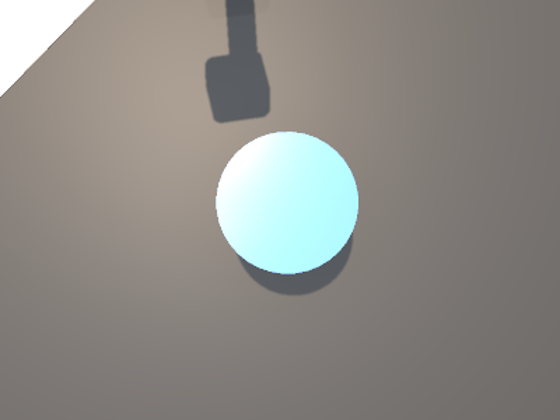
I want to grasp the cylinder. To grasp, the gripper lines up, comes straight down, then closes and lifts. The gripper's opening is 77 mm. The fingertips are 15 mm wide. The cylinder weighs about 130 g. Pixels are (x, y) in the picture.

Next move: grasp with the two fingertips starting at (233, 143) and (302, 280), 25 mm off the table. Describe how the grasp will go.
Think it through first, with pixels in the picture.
Way in: clear.
The fingers overlap it by 19 mm from their tips.
Width at the pads: 63 mm
Once gripped, the pads press on it about 5° from head-on.
Weight: about 130 g
Center of mass: (283, 205), 8 mm horizontally from the middle of where it's gripped
The pads can hold that.
Answer: It's held firmly, and lifts cleanly.
